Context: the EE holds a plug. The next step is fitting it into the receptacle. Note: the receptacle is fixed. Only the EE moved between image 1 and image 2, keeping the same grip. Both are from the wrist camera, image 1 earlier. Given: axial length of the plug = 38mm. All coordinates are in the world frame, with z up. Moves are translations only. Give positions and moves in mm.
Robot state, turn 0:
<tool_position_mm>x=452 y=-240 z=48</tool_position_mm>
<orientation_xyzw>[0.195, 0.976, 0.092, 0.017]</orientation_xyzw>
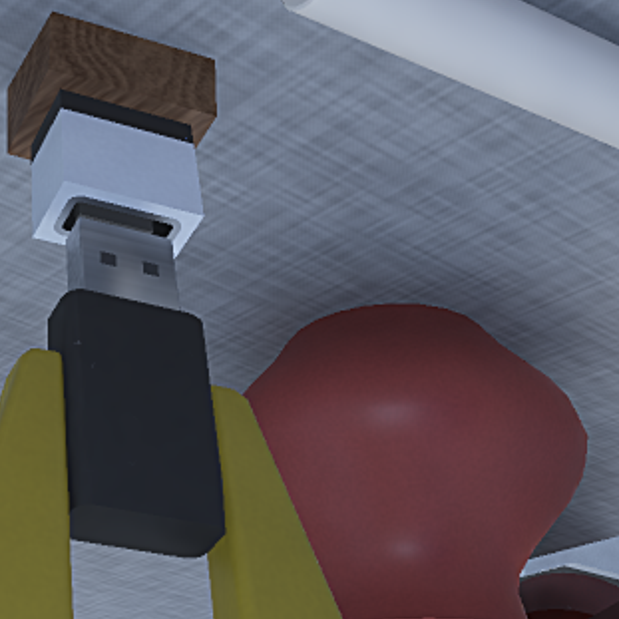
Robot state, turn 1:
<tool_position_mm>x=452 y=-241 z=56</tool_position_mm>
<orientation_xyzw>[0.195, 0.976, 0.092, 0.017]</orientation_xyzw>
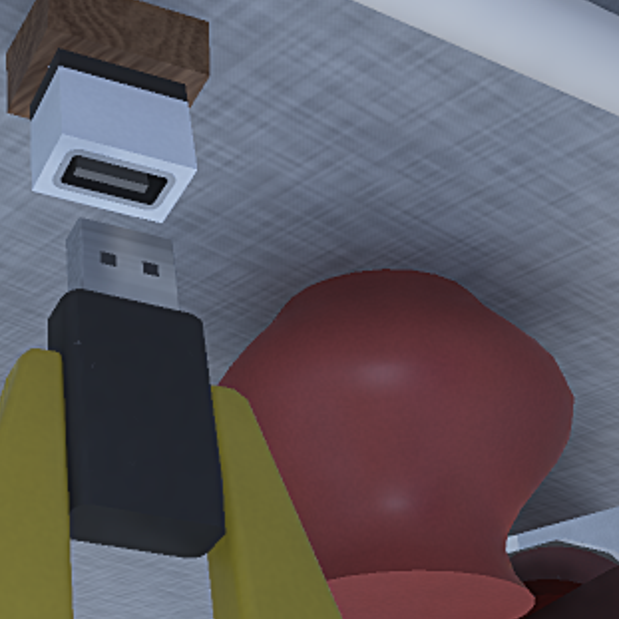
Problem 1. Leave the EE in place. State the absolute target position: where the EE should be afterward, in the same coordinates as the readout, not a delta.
x=452 y=-241 z=56

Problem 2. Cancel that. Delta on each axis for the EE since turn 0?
x=0 y=-1 z=8
